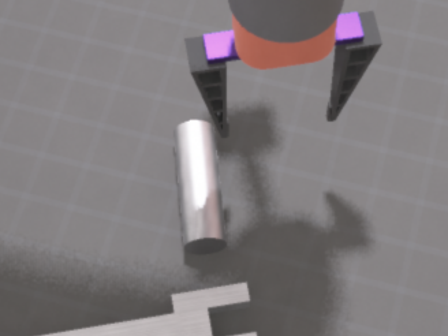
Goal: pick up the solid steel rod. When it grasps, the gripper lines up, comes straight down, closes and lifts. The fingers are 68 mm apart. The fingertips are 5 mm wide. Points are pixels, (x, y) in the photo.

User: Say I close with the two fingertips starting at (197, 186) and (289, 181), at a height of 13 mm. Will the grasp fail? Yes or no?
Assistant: Yes
